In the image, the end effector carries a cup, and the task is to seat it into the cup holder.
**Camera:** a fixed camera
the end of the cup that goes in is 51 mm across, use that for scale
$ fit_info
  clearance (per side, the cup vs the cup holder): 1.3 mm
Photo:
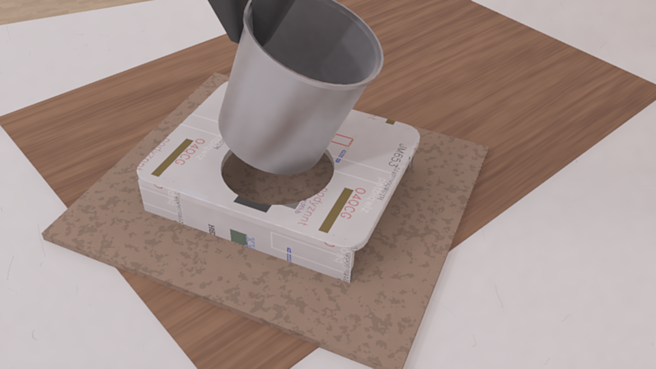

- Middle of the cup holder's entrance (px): (277, 165)
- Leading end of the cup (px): (272, 131)
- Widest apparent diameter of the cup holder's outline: 113 px
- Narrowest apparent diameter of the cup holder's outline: 73 px
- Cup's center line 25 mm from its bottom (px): (289, 93)
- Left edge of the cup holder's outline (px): (220, 167)
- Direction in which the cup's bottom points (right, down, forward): [-0.36, 0.61, 0.70]
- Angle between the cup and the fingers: 23°
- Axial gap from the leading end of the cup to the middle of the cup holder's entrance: 14.6 mm
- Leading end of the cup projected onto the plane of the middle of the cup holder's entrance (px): (273, 156)
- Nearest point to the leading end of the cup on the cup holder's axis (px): (277, 141)
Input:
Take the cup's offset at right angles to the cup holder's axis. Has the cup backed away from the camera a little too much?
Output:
Yes
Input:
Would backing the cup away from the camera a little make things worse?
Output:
Yes
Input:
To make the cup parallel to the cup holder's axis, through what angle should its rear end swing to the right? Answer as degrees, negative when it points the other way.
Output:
-19
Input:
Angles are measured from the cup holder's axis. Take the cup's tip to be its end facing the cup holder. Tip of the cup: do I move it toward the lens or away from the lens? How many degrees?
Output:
Toward the lens, 9°
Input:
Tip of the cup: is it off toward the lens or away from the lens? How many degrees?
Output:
Away from the lens, 9°
